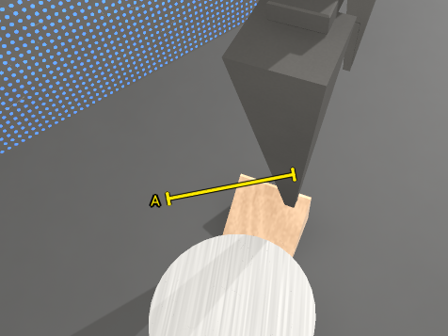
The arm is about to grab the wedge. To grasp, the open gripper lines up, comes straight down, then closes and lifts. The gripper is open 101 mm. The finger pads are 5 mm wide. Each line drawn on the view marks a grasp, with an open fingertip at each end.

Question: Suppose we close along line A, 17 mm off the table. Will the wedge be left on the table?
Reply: Yes
